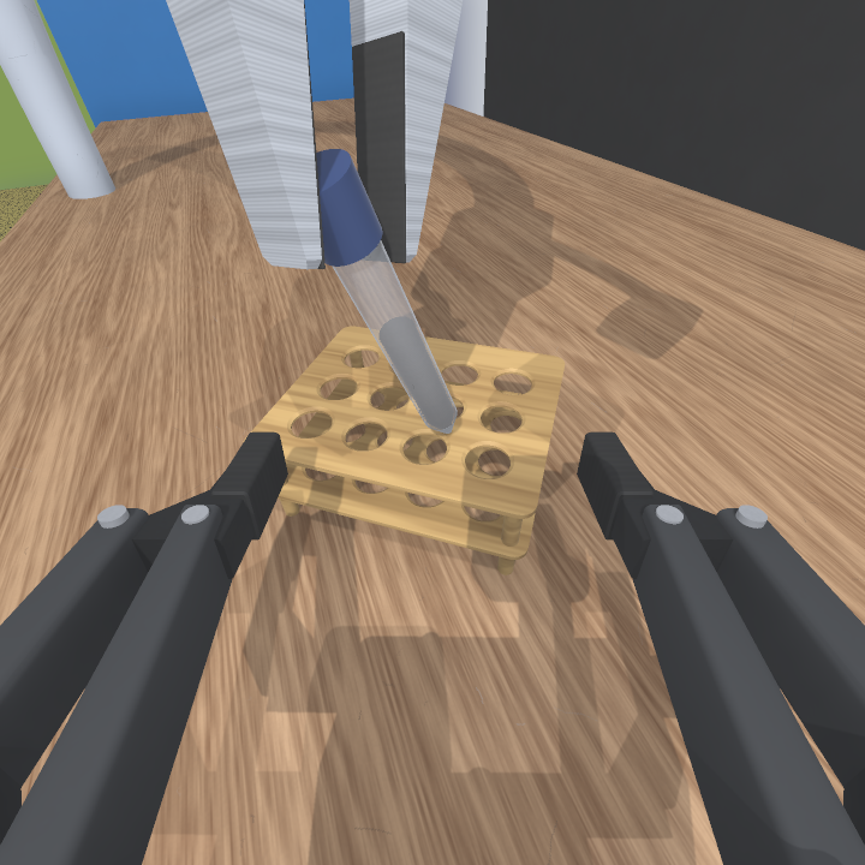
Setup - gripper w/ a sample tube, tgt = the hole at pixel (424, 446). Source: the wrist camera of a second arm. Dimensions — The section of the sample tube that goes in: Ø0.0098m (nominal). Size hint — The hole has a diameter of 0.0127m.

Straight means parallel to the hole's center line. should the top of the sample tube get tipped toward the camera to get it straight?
no

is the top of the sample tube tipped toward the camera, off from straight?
yes

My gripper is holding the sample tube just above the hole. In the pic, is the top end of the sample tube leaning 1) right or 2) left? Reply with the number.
2

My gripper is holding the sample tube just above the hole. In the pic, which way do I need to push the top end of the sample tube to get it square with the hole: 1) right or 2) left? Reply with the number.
1

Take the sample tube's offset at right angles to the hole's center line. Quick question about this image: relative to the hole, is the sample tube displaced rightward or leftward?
It's displaced rightward.

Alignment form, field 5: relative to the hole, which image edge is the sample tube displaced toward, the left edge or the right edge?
Right edge

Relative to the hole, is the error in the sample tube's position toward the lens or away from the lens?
Away from the lens

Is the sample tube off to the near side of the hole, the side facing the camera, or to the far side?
far

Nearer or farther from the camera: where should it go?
nearer
